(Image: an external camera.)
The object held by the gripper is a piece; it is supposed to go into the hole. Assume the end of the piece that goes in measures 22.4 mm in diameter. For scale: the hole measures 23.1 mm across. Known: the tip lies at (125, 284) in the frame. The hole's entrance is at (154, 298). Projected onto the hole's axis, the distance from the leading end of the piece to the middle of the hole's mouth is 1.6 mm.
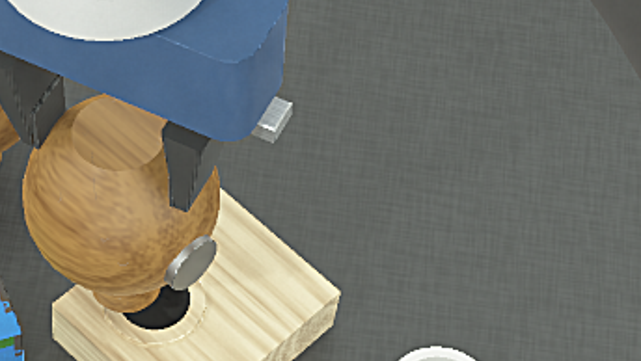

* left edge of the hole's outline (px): (117, 296)
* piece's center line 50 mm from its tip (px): (121, 193)
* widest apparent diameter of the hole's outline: 73 px
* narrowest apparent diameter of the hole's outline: 63 px
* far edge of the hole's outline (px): (155, 267)
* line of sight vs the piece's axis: 32.3°
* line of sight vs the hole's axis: 30.4°
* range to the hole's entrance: 57.2 cm
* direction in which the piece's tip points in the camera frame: [-0.01, 0.54, 0.84]
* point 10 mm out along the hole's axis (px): (155, 281)
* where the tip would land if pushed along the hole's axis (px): (125, 286)
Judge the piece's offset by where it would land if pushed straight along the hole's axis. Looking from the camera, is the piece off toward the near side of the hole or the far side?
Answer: Far side
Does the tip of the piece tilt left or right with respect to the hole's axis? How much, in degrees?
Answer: right, 2.6°
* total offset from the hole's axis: 9.8 mm
